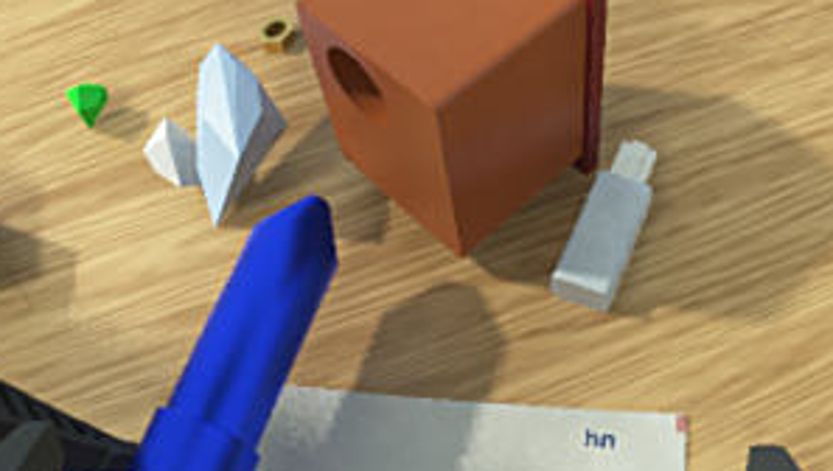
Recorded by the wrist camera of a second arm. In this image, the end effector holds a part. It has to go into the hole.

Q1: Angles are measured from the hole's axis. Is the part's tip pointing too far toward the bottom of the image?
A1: No
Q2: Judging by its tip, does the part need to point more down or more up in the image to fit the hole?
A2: down
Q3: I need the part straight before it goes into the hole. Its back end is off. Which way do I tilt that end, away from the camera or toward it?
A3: Away from the camera.
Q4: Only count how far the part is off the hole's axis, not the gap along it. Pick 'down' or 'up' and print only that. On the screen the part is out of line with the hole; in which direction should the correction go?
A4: up
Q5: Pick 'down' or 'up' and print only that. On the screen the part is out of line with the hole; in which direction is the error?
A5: down
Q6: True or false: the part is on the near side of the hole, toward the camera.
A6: False
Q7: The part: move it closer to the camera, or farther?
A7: Closer
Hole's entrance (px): (357, 86)
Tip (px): (318, 202)
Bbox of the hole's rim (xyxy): [327, 45, 389, 125]
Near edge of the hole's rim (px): (369, 74)
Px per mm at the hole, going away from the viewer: 1.2
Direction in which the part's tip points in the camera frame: [0.29, -0.80, 0.53]
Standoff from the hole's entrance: 23.9 mm
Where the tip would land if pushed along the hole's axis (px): (380, 152)
